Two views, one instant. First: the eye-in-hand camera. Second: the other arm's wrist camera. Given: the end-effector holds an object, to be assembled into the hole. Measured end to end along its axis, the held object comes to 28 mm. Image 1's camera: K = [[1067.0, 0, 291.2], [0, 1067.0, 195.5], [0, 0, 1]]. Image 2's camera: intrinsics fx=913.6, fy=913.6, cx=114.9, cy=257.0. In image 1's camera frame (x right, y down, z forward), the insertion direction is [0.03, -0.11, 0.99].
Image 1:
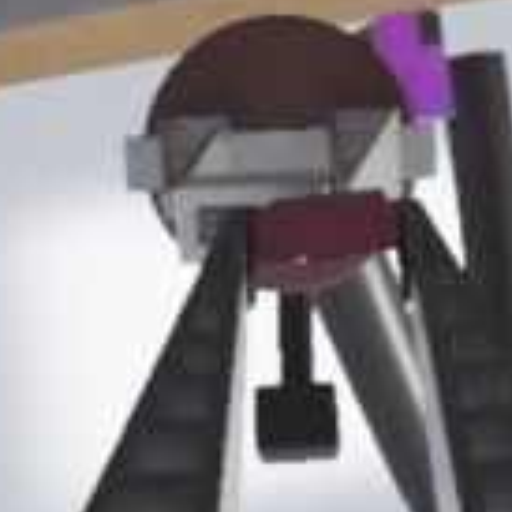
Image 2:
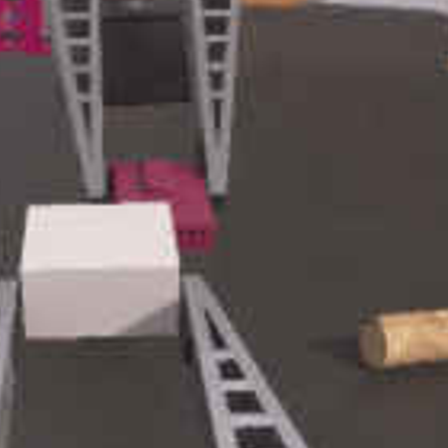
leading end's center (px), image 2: (166, 236)
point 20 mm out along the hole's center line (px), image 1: (244, 241)
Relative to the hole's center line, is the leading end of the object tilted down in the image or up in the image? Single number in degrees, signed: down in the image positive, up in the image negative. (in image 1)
1
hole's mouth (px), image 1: (252, 224)
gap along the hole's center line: 1.8 mm
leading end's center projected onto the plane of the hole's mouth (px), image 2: (166, 241)
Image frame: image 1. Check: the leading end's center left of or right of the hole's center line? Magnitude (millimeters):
right, 12.8 mm
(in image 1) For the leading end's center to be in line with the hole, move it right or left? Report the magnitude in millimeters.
left, 12.8 mm
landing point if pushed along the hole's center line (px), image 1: (328, 211)
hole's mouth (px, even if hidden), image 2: (99, 235)
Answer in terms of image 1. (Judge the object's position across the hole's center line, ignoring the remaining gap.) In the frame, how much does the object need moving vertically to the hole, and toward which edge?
2.2 mm, toward the bottom edge
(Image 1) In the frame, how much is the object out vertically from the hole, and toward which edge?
2.2 mm, toward the top edge
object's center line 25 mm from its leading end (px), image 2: (155, 184)
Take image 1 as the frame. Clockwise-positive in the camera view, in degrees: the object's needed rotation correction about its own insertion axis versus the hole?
4°
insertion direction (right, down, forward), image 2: [0.03, 0.49, -0.87]
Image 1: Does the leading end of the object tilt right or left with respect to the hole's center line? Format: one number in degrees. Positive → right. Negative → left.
1
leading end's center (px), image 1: (328, 212)
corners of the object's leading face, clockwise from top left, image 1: (269, 199), (382, 186), (387, 225), (274, 237)
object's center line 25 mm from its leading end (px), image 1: (327, 230)
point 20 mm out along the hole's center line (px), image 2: (98, 190)
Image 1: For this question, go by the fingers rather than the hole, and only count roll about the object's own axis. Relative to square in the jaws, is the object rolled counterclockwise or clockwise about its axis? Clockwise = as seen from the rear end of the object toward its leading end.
counterclockwise
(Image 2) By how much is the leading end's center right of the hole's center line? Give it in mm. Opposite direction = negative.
12.7
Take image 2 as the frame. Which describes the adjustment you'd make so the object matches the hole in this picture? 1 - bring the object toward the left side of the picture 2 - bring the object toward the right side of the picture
1
